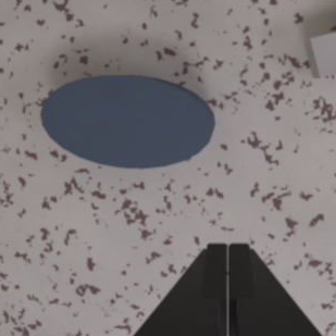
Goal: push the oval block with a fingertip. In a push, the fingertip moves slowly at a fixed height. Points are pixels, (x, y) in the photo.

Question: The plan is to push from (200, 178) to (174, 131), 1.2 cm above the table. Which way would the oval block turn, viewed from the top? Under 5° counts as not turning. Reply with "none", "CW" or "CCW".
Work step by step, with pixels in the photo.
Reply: In the photo, it goes mostly up.
The center of mass is at (130, 119).
The push's line passes right of the center of mass.
Pushing up, right of the center of mass, turns it counterclockwise.
Answer: CCW
